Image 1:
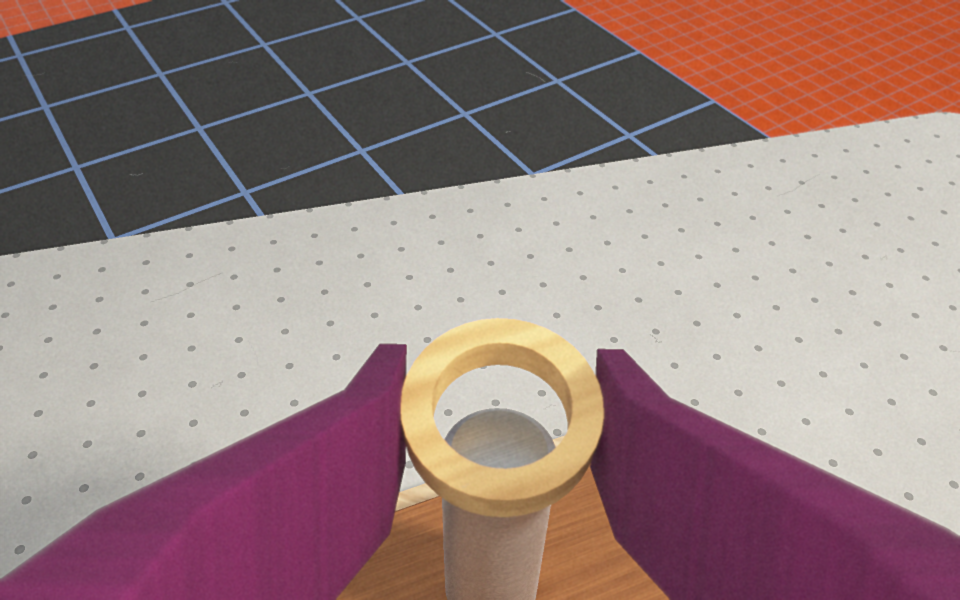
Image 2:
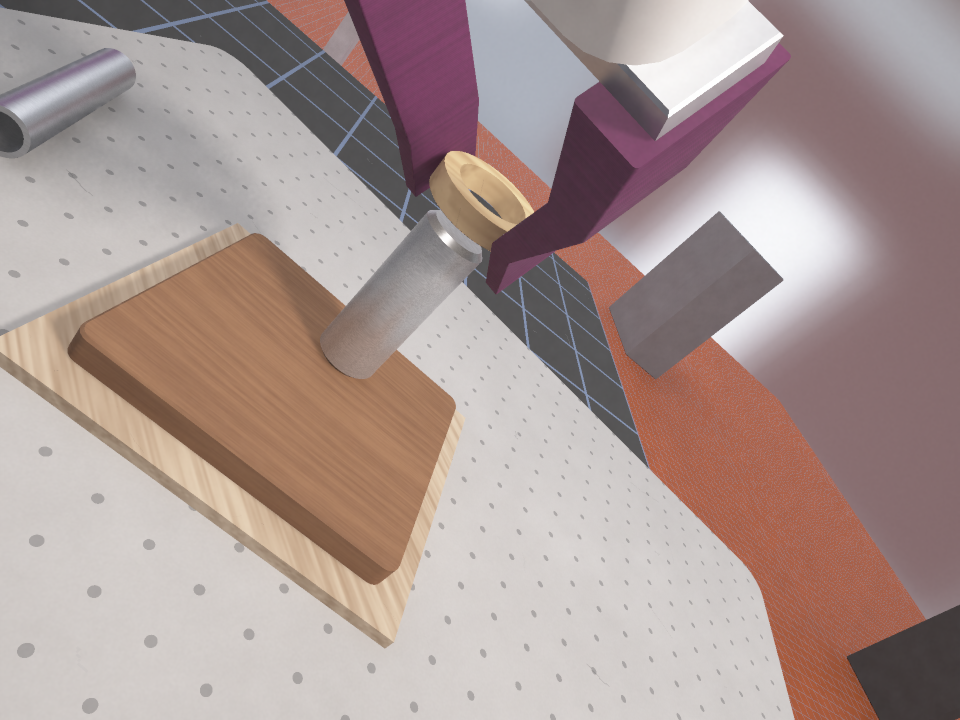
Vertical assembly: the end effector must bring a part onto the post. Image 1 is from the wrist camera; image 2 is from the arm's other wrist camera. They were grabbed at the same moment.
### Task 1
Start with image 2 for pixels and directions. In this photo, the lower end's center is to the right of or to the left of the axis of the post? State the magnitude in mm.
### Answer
0 mm
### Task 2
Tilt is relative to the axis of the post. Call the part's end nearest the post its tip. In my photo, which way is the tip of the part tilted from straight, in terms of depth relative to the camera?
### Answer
Away from the camera
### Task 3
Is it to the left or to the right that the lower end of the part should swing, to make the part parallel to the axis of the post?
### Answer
left
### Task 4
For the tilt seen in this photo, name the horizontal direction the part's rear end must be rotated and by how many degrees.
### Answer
Right, 3°
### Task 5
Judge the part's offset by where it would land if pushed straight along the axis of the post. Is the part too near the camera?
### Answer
No
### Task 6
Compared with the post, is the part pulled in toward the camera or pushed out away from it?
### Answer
Pushed out
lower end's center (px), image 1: (500, 423)
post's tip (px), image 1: (499, 450)
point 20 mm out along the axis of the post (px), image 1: (503, 386)
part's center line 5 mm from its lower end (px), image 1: (501, 410)
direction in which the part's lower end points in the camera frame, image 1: [-0.02, 0.57, 0.82]
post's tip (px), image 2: (459, 231)
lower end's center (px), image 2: (477, 213)
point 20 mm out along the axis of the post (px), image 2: (503, 183)
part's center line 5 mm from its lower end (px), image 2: (487, 201)
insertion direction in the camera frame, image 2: [-0.66, 0.62, 0.42]
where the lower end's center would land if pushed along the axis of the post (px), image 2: (460, 231)
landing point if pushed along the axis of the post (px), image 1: (498, 447)
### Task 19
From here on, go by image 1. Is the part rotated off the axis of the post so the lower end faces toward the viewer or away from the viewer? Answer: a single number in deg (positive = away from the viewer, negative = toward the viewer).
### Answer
8
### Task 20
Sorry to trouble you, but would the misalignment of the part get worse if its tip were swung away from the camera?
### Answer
Yes
